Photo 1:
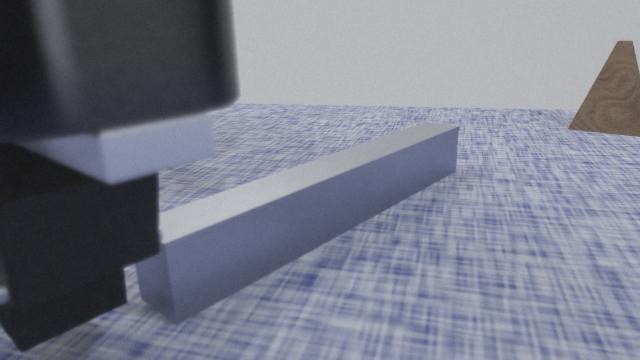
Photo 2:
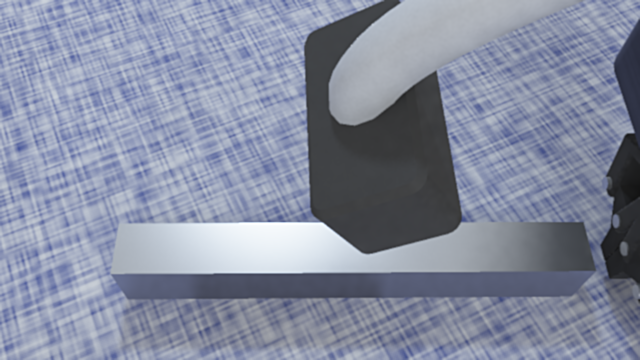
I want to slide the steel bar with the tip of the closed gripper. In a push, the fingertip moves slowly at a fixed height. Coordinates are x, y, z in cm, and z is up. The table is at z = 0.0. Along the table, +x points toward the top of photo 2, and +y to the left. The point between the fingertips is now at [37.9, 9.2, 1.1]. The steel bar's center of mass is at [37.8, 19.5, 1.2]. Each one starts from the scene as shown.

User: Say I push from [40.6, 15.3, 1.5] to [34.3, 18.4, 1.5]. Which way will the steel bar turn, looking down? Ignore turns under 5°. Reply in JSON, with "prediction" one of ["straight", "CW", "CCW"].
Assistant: {"prediction": "CW"}

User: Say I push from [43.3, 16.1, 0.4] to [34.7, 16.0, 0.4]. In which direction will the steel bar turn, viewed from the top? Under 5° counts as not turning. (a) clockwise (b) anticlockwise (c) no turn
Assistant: a

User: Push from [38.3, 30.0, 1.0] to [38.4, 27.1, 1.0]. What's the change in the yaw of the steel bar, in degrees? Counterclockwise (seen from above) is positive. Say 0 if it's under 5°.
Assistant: 0

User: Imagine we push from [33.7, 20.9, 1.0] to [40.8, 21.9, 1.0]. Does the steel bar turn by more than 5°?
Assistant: Yes.

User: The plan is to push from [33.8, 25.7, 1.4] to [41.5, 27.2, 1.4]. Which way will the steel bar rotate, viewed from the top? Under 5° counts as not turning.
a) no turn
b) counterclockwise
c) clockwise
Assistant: c

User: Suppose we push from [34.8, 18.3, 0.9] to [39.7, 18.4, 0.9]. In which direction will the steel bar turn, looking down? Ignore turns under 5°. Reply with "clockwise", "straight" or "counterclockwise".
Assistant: counterclockwise

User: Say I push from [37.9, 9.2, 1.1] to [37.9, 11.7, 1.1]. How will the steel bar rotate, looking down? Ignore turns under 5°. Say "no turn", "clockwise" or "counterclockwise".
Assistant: no turn

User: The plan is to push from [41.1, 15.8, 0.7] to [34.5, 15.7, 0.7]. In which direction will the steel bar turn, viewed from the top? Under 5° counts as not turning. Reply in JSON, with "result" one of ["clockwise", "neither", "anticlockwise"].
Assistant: {"result": "clockwise"}

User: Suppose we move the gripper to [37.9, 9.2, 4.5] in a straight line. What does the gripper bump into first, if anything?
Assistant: Nothing
